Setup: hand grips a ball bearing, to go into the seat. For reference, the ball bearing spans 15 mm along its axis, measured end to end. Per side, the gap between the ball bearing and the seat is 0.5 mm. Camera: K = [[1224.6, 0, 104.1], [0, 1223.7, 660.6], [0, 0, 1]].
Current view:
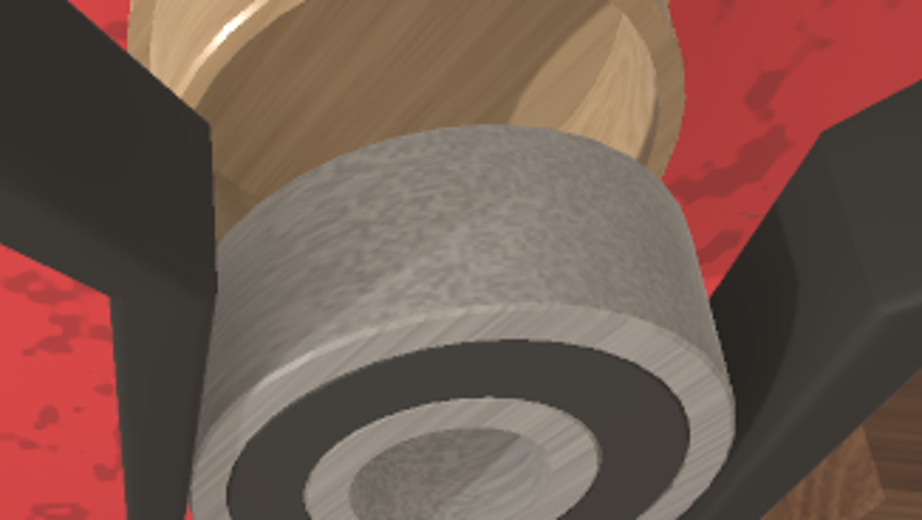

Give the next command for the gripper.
It's lined up and straight, so push it straight in.
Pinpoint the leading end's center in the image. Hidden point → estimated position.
[426, 325]
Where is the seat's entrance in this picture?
[407, 176]
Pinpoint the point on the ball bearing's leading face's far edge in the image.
[445, 459]
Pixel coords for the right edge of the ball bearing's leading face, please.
[691, 271]
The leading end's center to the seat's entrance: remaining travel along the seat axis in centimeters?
1.55 cm
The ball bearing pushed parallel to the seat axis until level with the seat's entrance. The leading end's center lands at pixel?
[406, 175]
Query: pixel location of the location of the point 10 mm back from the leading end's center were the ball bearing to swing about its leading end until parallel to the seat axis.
[441, 433]
